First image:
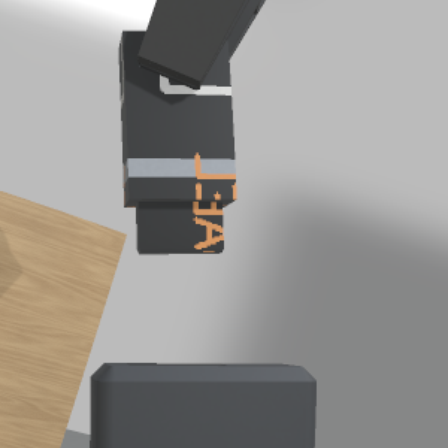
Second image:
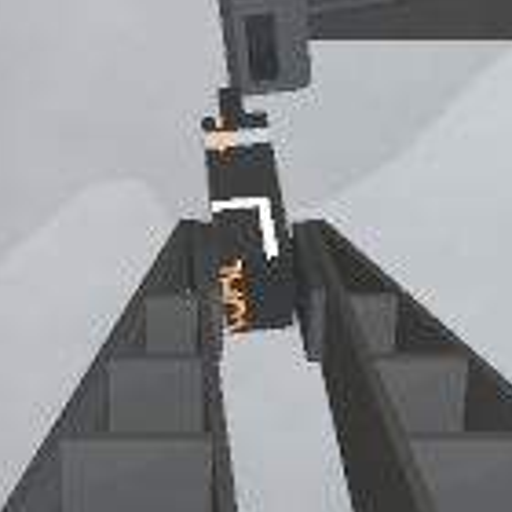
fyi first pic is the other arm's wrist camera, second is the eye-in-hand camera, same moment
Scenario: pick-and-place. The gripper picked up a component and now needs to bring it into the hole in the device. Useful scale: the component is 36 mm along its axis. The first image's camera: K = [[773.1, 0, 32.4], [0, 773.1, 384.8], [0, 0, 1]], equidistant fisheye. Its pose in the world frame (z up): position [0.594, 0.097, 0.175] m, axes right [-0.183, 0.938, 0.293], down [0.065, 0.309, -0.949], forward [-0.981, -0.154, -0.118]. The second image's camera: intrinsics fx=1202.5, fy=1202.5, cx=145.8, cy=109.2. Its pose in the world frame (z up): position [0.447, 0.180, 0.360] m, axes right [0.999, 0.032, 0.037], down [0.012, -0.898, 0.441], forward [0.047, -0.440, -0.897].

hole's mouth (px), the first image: [177, 364]
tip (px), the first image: [180, 253]
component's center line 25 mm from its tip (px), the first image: [174, 101]
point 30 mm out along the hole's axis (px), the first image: [175, 167]
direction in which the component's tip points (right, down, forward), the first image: [0.02, 1.00, 0.10]
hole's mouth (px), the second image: [262, 48]
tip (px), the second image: [230, 116]
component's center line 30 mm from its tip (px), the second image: [253, 263]
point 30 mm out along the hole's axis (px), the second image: [281, 175]
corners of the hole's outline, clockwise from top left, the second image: [243, 16], [274, 12], [280, 78], [251, 82]
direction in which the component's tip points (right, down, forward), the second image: [-0.06, -0.70, 0.71]
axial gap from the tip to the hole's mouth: 17.5 mm
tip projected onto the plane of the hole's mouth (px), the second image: [222, 45]
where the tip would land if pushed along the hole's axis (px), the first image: [180, 362]
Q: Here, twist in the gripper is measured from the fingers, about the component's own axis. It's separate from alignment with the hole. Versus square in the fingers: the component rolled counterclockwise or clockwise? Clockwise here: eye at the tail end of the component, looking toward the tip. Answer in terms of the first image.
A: counterclockwise
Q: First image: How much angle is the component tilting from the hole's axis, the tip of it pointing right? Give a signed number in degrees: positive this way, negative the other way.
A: 1
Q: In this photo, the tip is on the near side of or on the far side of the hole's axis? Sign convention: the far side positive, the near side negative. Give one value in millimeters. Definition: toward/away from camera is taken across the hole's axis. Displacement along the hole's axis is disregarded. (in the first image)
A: 6.9
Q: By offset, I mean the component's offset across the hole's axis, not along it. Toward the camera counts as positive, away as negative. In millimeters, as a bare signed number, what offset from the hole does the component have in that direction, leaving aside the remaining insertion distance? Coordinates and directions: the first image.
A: -6.9
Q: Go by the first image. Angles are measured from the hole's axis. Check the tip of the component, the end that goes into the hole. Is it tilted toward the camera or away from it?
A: Away from it
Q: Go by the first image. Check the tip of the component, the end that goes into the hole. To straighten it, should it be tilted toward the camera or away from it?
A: Toward the camera
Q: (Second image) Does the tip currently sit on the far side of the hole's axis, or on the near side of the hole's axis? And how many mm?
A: near side, 1.8 mm
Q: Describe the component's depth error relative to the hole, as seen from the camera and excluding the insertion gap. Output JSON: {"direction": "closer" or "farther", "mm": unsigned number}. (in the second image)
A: {"direction": "closer", "mm": 1.8}
